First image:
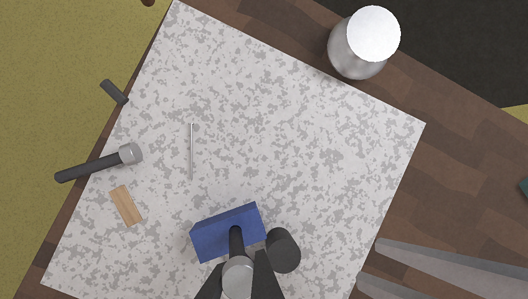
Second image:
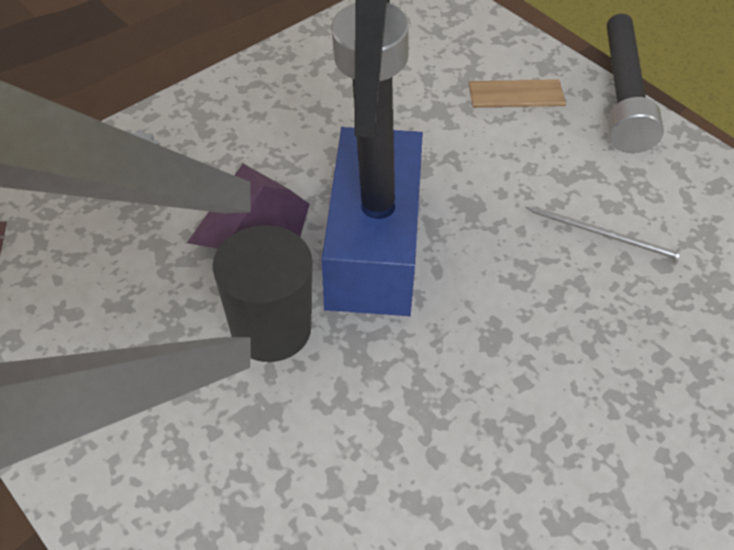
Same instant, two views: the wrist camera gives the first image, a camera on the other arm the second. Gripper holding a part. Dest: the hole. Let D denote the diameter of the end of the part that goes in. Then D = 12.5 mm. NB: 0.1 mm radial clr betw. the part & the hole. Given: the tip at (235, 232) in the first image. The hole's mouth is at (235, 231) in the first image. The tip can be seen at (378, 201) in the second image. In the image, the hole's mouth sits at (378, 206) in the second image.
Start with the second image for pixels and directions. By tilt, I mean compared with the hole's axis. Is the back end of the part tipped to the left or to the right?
left

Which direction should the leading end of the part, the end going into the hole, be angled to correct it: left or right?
left

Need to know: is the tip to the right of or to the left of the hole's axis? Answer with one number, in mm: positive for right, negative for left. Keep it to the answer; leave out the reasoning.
0.0

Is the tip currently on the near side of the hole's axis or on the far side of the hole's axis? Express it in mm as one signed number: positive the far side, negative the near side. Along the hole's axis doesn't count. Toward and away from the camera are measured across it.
-0.1

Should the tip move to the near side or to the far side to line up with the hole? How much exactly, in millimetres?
0.1 mm to the far side

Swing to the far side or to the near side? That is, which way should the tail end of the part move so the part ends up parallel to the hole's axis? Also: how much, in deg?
5 degrees to the far side

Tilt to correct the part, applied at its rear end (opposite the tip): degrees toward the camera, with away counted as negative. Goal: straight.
-5°
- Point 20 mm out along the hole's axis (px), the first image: (234, 239)
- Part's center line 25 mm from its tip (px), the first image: (236, 243)
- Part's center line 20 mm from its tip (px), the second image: (376, 164)
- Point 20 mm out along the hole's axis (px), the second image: (379, 167)
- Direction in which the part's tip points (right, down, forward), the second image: [0.04, 0.56, 0.83]
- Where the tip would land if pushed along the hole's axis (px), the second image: (378, 206)
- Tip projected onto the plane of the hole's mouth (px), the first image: (235, 231)
